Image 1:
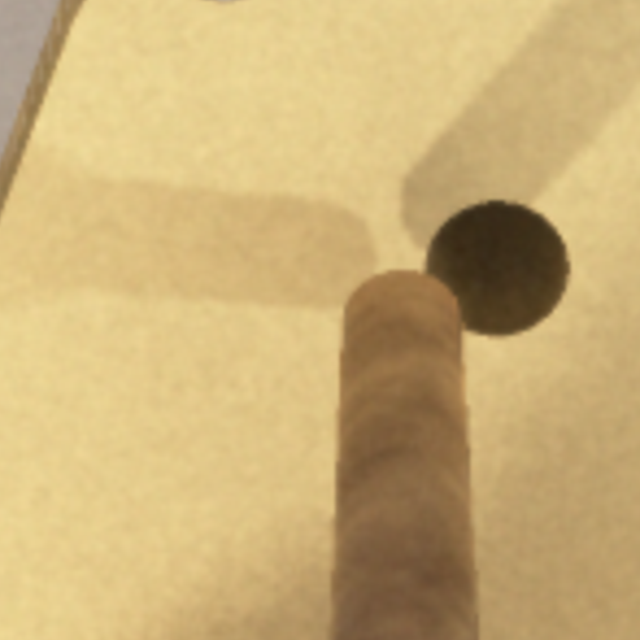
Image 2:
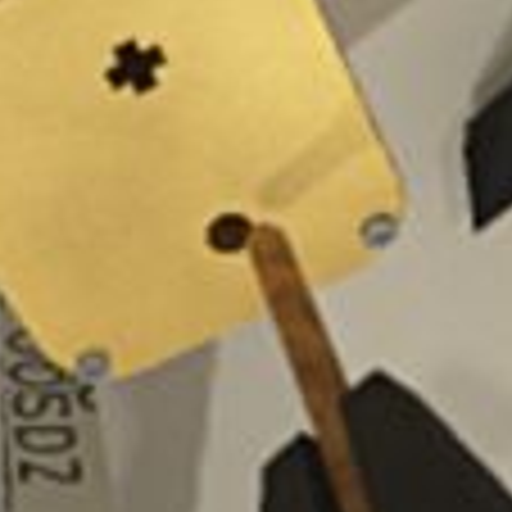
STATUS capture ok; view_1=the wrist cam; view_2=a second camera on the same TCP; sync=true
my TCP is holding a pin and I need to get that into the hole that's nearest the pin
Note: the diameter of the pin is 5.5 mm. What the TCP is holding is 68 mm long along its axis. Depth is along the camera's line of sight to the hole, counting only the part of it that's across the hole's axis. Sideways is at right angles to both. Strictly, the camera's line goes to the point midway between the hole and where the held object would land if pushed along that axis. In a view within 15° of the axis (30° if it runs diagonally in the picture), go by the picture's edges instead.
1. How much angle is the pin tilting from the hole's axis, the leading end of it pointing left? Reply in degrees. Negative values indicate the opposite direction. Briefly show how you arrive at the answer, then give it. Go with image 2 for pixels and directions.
Leading end at x=261, y=229
30 mm back along its center line: x=315, y=366
If it were straight, that would be at x=315, y=366
The difference has a component of 0.0 px left
At about 8.94 px/mm, that's 0.0 / 8.94 = 0.0 mm
Its tail end leans asin(0.0 / 30) = 0° that way
Final answer: 0

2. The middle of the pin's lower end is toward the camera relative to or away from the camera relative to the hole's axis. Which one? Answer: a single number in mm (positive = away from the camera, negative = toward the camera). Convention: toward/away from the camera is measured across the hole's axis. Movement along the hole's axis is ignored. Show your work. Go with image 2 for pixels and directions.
Image 2: leading end at x=261, y=229, hole at x=230, y=233
Image 1: leading end at x=402, y=299, hole at x=496, y=269
Let g be the gap along the axis, d the offset away from image 2's camera, and s the offset to the right in image 2
s ≈ 4.1 mm
In image 2 it looks 0.9 mm out along the axis: 0.56 g + 0.83 d - 0.02 s = 0.9
In image 1 it looks 1.0 mm out along the axis: 0.35 g - 0.78 d - 0.52 s = 1.0
Solving: g = 4.6 mm, d = -1.9 mm
Final answer: -1.9
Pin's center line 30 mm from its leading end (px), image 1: x=403, y=587
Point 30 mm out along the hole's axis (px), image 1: x=519, y=541
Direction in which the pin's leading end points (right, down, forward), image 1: [0.01, -0.41, 0.91]
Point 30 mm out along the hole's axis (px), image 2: x=277, y=365
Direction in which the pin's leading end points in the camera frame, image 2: [0.00, -0.58, 0.81]
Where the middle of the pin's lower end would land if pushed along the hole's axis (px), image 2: x=254, y=212
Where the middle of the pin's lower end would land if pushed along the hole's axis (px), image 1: x=401, y=264

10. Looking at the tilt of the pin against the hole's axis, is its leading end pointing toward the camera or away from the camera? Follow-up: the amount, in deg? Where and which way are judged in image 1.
0 degrees
